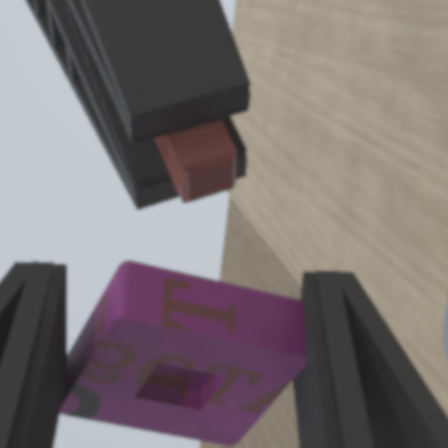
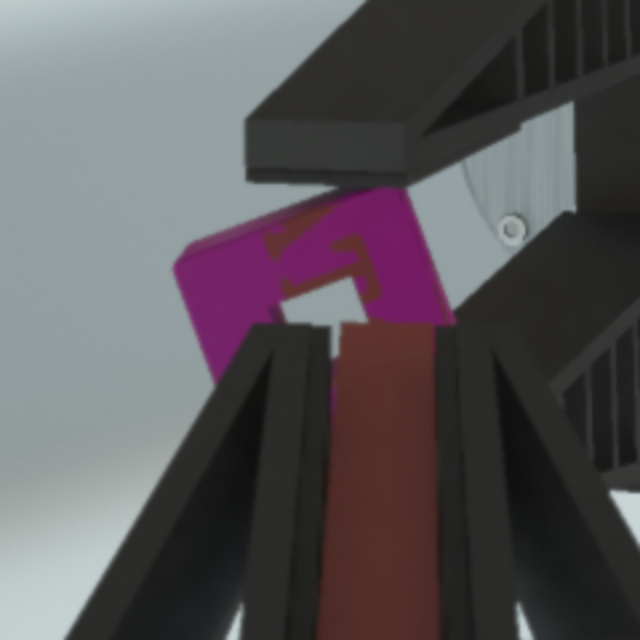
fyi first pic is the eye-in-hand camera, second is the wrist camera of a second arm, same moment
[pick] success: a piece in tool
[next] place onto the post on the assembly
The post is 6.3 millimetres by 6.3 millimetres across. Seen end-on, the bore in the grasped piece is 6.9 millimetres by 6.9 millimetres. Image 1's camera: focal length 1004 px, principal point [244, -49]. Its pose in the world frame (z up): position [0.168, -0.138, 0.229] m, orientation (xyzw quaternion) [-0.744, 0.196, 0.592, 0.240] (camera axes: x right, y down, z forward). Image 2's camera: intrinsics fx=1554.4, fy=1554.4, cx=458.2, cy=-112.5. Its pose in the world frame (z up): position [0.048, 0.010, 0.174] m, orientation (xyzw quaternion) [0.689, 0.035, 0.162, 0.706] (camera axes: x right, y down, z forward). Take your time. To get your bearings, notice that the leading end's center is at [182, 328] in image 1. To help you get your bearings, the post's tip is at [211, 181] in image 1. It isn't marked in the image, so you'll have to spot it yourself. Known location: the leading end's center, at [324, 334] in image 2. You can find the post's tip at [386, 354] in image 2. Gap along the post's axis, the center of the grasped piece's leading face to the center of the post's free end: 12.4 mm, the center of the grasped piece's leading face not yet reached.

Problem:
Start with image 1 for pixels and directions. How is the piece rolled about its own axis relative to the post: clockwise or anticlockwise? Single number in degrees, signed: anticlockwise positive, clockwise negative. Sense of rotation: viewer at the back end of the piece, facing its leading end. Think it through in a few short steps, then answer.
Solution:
Across its leading end, its midline runs from [92, 308] to [269, 347]
Matched to the post, that would run from [88, 328] to [277, 328]
So it's rolled about 21° clockwise
=> -21
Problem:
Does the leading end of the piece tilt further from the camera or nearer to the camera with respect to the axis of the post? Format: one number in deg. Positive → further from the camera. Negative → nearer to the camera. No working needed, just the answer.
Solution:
+6
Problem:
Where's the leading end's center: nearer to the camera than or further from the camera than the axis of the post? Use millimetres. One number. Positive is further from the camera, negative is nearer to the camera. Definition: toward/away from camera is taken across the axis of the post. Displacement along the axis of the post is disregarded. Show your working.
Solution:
Image 1: leading end at [182, 328], post at [211, 181]
Image 2: leading end at [324, 334], post at [386, 354]
Let g be the gap along the axis, d the offset away from image 1's camera, and s the offset to the right in image 1
s ≈ -8.5 mm
In image 1 it looks 11.8 mm out along the axis: 0.82 g + 0.57 d + 0.03 s = 11.8
In image 2 it looks -4.9 mm across the axis (right is positive): -0.98 d + 0.2 s = -4.9
Solving: g = 12.4 mm, d = 3.3 mm
=> +3.3
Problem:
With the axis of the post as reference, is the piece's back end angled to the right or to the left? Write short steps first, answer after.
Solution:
Leading end at [182, 328]
10 mm back along its center line: [178, 427]
If it were straight, that would be at [218, 421]
The difference has a component of 39.2 px to the left
At about 11.01 px/mm, that's 39.2 / 11.01 = 3.6 mm
Its back end leans asin(3.6 / 10) = 21° that way, so its leading end points to the right
=> Left
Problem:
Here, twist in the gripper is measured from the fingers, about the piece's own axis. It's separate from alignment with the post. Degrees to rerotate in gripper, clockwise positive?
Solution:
-19°
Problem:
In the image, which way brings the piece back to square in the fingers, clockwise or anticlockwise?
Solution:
anticlockwise
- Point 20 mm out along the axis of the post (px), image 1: [285, 343]
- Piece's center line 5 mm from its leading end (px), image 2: [328, 317]
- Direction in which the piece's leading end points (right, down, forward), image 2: [0.02, -0.01, -1.00]
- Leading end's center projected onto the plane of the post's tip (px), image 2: [315, 444]
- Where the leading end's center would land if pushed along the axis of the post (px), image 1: [145, 230]
